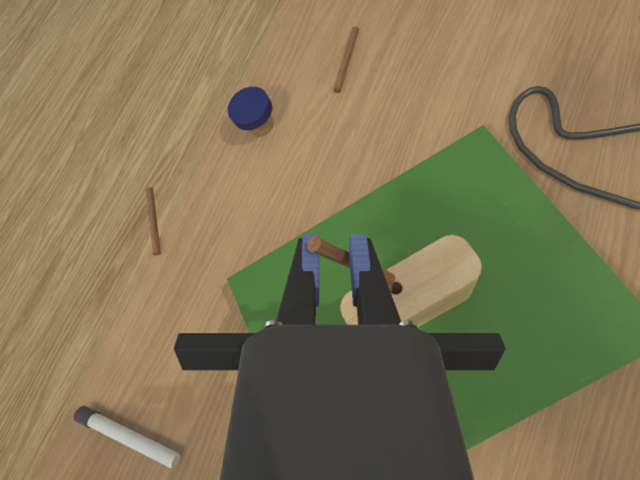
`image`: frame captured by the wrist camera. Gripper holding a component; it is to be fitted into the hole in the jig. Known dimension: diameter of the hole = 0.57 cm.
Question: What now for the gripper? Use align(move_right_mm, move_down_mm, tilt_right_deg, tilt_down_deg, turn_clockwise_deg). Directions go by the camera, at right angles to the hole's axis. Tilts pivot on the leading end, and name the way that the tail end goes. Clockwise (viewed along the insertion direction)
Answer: align(2.2, 4.0, 20, 1, 0)
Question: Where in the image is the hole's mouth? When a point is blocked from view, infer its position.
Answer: (395, 287)
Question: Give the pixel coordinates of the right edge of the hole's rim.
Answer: (402, 287)
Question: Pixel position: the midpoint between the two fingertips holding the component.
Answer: (334, 244)
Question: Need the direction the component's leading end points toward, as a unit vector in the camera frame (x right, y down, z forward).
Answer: [0.58, 0.28, 0.76]
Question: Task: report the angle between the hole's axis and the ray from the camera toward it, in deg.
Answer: 12°
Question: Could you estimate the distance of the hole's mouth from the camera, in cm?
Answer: 18.0 cm
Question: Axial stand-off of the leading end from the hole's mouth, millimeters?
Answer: Unclear from nearly end-on: about 0 to 5 mm. A side view would help.
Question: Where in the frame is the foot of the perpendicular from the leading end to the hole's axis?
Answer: (395, 287)
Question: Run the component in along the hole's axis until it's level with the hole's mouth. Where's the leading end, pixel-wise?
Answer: (389, 279)
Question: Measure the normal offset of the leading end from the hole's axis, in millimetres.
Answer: 5 mm
